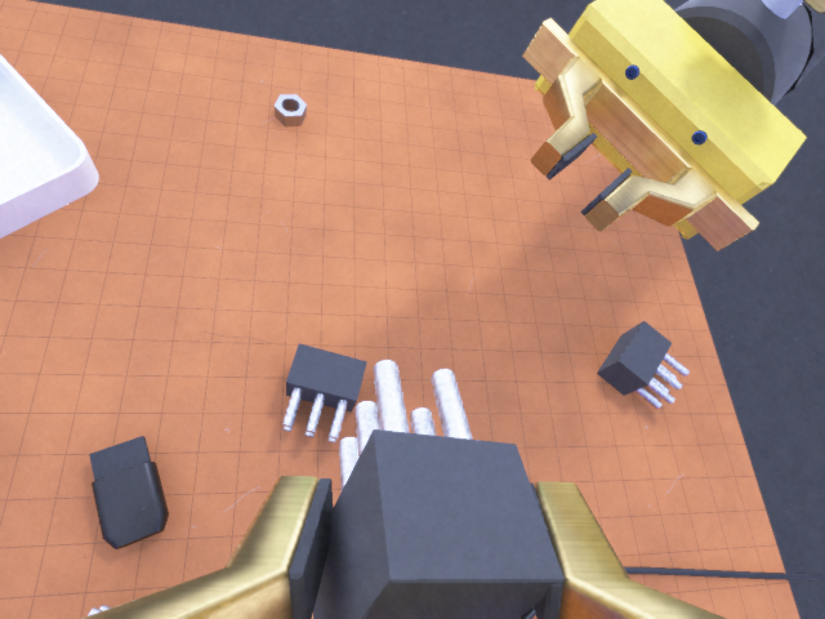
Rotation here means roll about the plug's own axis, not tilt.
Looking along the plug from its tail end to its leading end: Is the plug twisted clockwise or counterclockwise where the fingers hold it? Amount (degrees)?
21.6 degrees clockwise
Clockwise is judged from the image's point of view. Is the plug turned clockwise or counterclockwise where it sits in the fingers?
Clockwise
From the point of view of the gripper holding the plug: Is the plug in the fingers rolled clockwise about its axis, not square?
Yes
